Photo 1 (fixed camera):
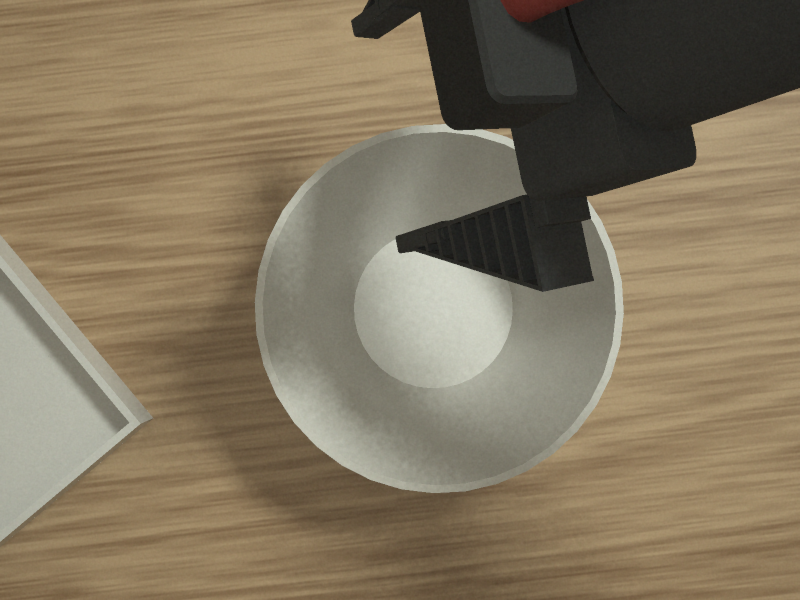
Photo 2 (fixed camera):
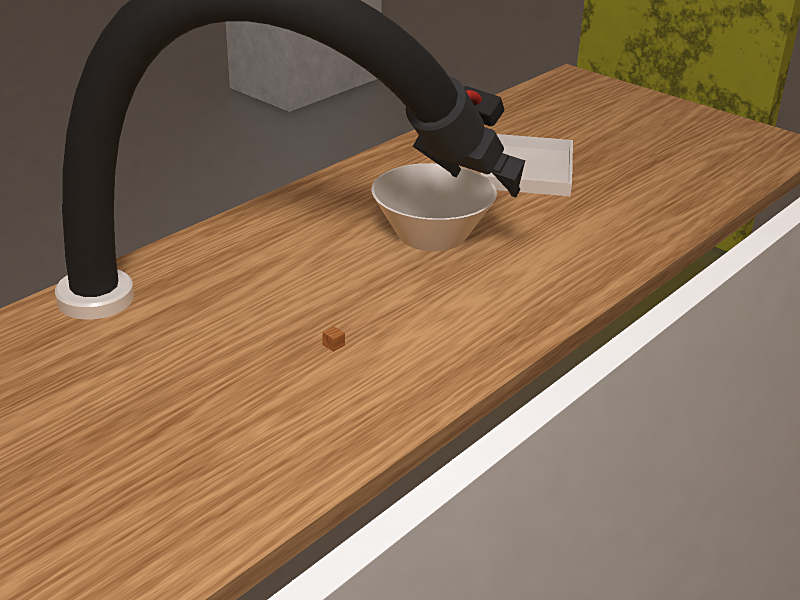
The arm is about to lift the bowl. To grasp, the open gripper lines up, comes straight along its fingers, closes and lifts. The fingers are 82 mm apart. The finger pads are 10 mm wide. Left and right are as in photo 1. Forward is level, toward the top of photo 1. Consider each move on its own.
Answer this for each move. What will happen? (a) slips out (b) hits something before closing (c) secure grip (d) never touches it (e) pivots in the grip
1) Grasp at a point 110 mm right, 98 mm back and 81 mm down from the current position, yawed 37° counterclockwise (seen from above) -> b
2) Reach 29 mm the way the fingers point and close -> d
